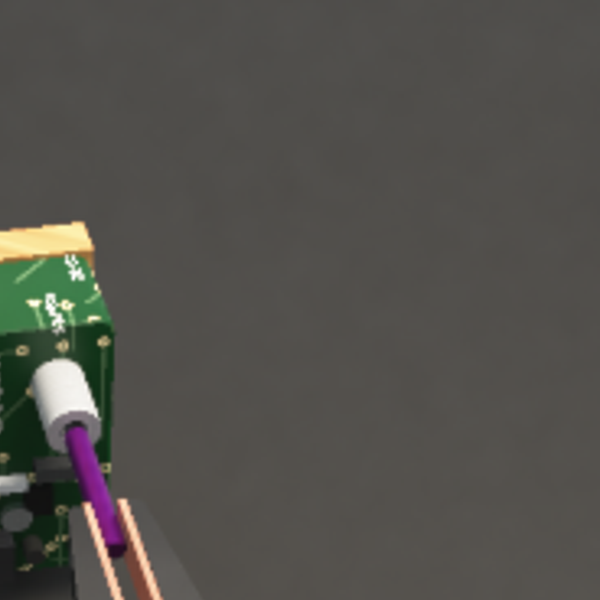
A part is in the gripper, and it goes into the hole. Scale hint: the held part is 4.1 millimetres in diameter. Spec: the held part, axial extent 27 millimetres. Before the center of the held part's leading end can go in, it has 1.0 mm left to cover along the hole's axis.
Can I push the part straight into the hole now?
Yes. It's lined up and straight, so guide it straight in.

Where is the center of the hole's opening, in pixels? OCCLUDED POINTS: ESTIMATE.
(74, 432)

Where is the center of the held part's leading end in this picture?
(75, 436)

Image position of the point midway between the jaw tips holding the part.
(103, 518)

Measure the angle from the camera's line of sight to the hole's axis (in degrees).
41°

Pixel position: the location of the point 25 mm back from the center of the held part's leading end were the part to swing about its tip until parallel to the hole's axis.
(111, 543)

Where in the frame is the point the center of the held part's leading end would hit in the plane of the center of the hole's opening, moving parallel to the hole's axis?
(74, 432)
